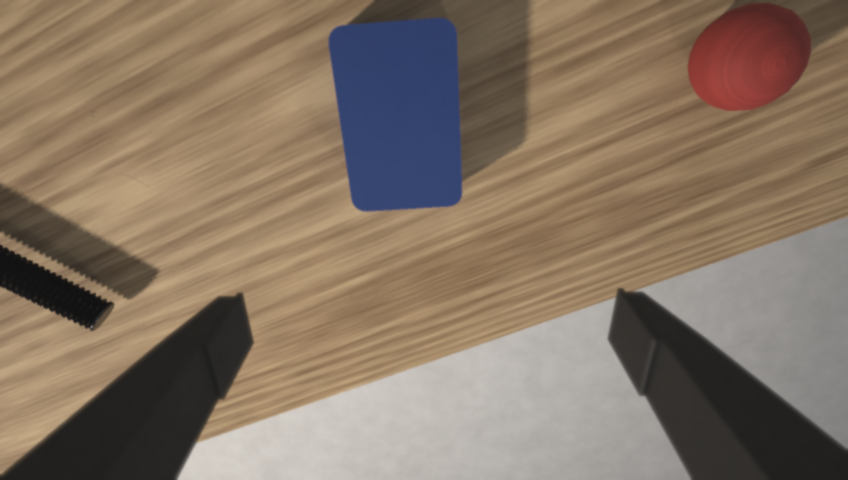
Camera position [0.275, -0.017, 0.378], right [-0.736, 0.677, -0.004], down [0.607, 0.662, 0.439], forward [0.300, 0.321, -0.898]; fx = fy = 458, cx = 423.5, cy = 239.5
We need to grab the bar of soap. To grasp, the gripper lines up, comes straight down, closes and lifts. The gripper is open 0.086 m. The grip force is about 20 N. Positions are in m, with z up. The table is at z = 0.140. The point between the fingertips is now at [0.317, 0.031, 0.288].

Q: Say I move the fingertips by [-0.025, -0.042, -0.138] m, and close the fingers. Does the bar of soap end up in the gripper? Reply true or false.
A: true

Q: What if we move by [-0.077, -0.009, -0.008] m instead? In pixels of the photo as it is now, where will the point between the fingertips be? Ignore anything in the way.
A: [691, 45]

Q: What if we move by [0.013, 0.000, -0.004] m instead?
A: [390, 336]
